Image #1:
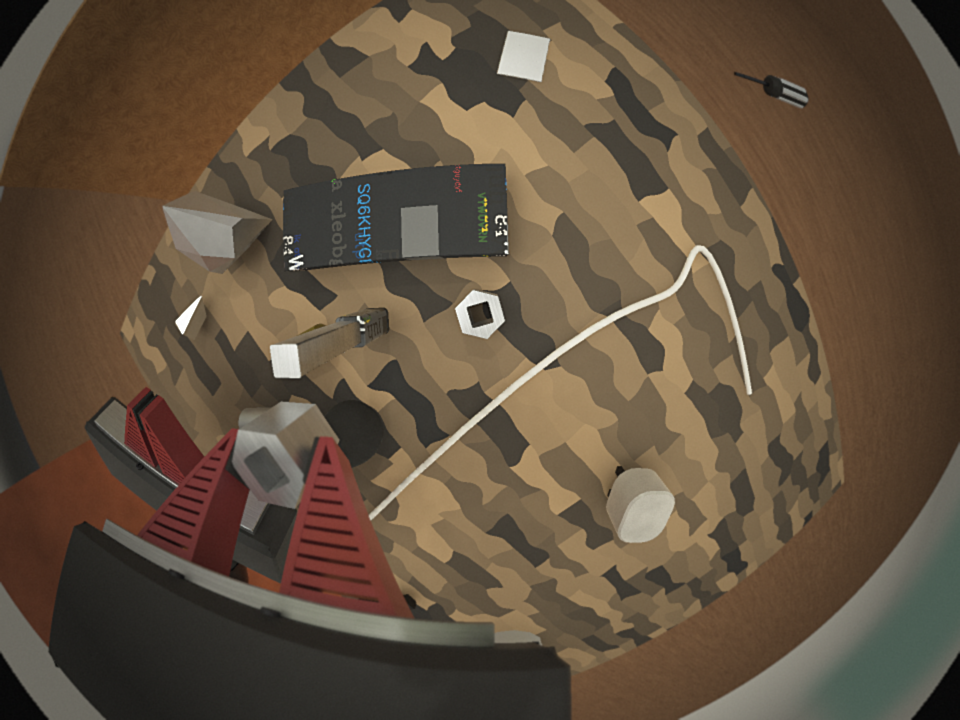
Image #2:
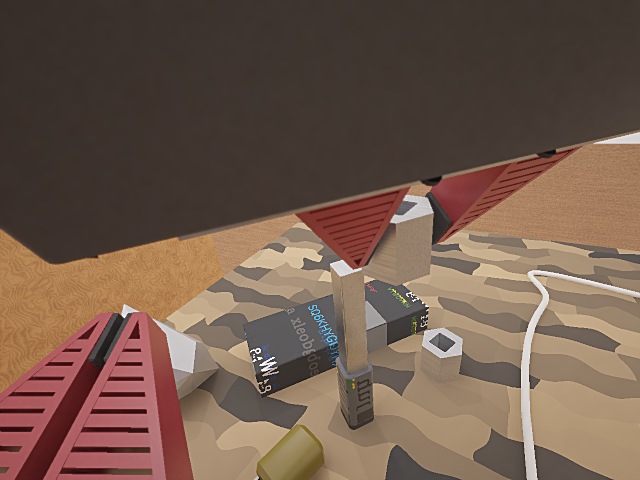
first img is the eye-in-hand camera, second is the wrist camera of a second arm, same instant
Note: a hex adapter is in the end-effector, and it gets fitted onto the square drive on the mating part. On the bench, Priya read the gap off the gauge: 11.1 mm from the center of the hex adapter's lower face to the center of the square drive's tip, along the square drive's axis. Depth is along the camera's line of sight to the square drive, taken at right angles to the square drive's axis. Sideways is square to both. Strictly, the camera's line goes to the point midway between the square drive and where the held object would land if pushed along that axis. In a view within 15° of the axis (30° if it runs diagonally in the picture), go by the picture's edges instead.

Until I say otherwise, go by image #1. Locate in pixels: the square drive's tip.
[285, 361]
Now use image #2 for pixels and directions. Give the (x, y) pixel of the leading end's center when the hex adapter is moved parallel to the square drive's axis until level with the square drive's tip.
[394, 286]
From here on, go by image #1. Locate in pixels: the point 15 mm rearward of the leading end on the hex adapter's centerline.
[282, 455]
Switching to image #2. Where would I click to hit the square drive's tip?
[346, 266]
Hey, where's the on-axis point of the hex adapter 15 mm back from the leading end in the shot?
[394, 231]
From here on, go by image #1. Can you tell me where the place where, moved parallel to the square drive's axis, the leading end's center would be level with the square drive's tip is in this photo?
[317, 423]
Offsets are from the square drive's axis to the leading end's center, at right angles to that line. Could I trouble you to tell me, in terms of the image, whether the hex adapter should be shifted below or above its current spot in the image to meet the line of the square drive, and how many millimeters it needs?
Above, 26.5 mm
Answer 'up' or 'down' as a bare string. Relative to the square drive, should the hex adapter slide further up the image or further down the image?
up
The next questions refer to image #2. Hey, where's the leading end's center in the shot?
[394, 264]
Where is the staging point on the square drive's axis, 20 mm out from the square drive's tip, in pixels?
[343, 228]
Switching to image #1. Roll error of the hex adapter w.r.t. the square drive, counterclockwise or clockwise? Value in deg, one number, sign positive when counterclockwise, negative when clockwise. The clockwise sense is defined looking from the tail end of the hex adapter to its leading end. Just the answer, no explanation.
28.6
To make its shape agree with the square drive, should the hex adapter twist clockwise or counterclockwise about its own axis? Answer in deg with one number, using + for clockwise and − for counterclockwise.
28.6
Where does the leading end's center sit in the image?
[304, 435]
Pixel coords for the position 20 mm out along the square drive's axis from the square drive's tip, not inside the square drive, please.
[254, 376]
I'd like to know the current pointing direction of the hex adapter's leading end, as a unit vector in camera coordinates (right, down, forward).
[0.05, -0.23, 0.97]
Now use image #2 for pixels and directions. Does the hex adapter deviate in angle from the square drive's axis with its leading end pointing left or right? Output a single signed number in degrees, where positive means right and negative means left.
1.0
